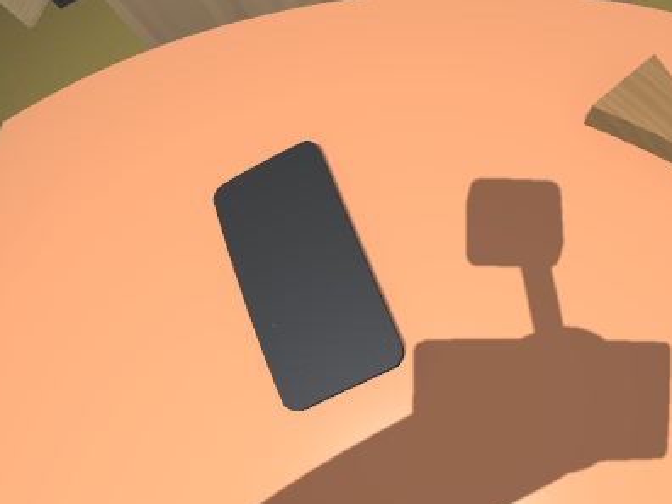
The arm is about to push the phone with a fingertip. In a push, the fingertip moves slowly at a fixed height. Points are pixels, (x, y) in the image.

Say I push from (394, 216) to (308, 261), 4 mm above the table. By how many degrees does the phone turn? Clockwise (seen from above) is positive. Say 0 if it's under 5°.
0
